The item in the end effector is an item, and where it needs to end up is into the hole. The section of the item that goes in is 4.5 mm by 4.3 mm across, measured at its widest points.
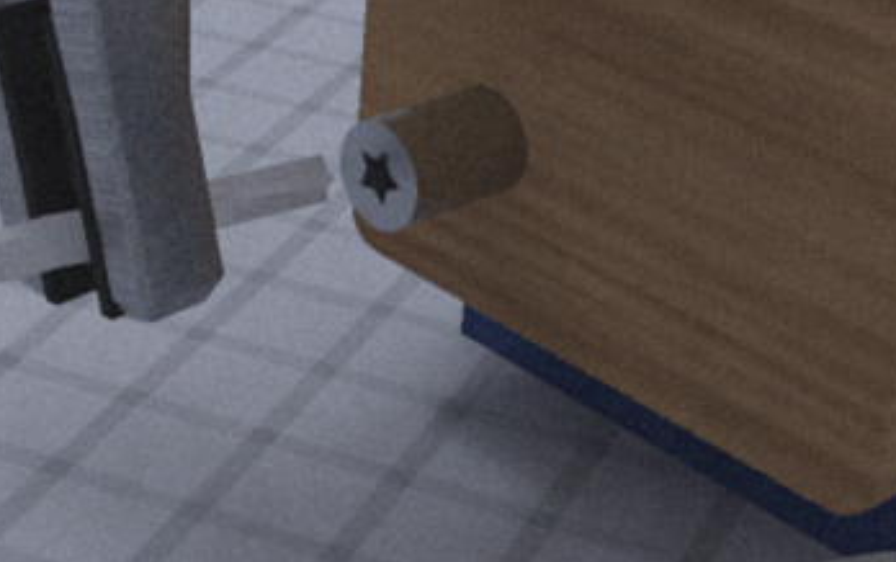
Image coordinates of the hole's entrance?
x=377, y=176
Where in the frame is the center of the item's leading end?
x=320, y=177
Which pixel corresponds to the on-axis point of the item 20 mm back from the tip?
x=150, y=218
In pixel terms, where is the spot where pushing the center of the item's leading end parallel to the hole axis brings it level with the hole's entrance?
x=355, y=165
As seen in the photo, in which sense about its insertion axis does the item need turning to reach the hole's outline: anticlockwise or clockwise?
clockwise
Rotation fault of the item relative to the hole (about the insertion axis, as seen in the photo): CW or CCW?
CCW
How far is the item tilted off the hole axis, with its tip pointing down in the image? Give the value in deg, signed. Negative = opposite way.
4
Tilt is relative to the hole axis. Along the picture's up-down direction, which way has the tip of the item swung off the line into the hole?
Downward
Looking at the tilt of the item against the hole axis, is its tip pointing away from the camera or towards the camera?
away
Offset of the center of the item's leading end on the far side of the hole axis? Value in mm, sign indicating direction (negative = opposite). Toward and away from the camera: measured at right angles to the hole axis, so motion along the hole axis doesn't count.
2.6
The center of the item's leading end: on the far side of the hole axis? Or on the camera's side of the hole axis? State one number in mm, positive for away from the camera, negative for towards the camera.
2.6
